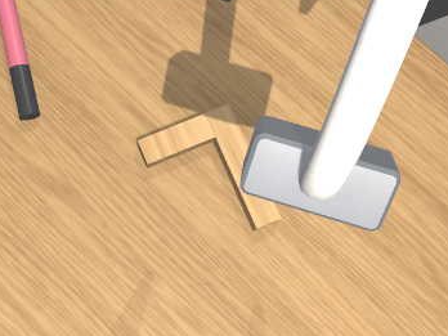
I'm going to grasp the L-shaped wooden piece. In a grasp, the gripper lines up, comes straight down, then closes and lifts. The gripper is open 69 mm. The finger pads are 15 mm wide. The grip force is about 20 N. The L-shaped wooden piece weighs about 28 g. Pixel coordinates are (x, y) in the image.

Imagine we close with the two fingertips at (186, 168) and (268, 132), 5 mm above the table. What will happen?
It's held firmly, and lifts cleanly.
